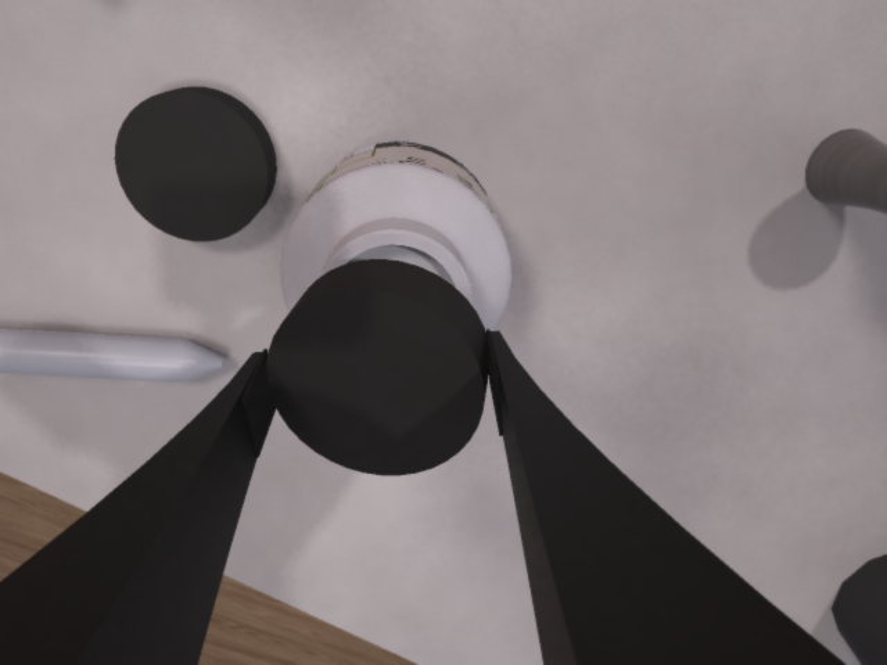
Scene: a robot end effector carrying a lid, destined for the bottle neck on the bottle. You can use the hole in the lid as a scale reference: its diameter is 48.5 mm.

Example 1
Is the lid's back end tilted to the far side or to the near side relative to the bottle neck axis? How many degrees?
far side, 6 degrees
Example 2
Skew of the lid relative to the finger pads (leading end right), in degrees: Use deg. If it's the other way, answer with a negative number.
10
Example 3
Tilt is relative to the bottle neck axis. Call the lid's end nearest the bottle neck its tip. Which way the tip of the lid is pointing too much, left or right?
It points too much to the right.
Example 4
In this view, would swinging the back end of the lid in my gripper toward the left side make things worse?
Yes
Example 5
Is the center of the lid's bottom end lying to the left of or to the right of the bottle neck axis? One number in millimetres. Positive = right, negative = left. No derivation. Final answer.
0
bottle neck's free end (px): [394, 306]
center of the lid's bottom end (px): [389, 352]
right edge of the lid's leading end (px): [489, 371]
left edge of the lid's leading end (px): [290, 335]
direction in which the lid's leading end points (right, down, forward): [0.14, -0.48, 0.87]
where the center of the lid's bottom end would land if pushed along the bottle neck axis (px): [393, 306]
